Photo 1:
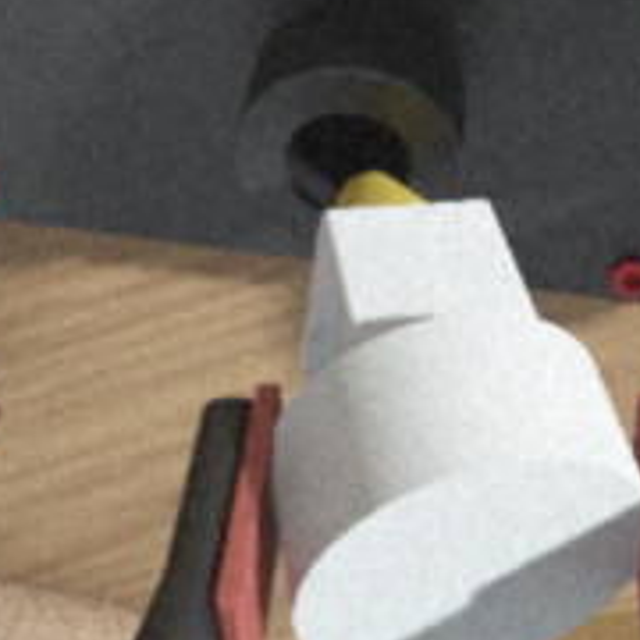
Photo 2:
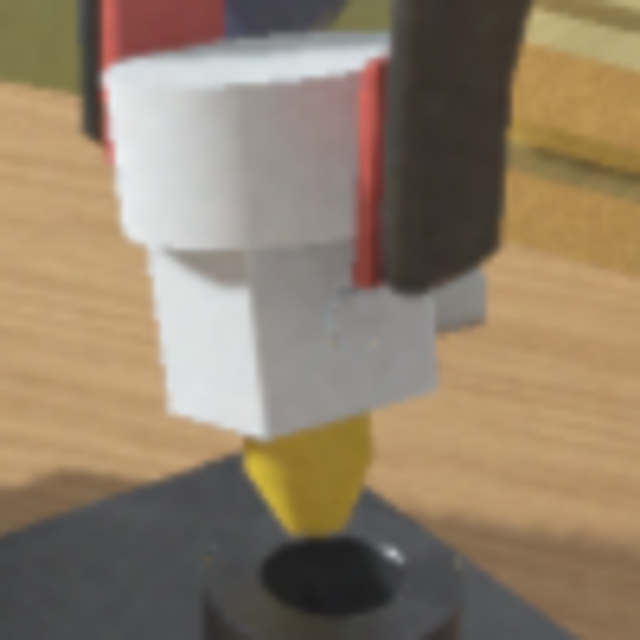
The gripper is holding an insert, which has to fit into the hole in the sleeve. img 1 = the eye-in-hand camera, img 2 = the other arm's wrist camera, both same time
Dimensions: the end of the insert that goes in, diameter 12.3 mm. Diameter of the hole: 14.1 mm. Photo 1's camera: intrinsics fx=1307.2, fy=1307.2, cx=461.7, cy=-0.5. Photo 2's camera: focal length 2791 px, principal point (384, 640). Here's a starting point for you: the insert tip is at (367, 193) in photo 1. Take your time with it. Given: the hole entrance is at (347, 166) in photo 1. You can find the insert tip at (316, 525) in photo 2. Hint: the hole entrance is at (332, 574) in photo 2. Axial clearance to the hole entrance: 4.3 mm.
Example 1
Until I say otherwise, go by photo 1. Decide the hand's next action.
Tilt the insert's tail end 16.5° left and 4.1° towards the camera, pivoting on its tip. Move the insert 0.0025 m left. Then slide it straight in.
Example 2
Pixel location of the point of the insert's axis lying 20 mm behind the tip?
(410, 339)
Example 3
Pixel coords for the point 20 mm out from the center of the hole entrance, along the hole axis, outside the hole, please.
(329, 294)
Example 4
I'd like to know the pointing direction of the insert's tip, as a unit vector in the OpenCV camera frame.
[-0.26, -0.58, 0.77]
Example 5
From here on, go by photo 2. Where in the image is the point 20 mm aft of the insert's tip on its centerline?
(296, 322)
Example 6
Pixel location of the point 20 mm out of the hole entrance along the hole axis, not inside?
(339, 394)
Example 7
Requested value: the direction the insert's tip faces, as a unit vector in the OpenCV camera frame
[0.08, 0.94, 0.33]
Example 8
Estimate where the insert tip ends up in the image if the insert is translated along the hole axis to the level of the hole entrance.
(315, 563)
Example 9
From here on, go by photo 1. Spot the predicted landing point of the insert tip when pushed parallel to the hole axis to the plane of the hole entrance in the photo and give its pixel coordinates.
(370, 168)
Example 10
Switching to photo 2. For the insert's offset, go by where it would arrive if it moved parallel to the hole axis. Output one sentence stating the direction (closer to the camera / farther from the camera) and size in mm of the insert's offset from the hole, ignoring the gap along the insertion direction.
The insert is 1.9 mm farther from the camera.
